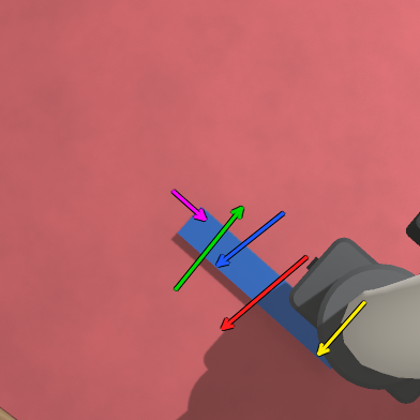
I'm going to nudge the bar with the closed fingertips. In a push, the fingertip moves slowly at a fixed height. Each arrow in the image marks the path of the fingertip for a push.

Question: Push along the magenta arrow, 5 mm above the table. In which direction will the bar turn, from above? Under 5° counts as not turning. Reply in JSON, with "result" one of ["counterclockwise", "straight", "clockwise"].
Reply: {"result": "straight"}
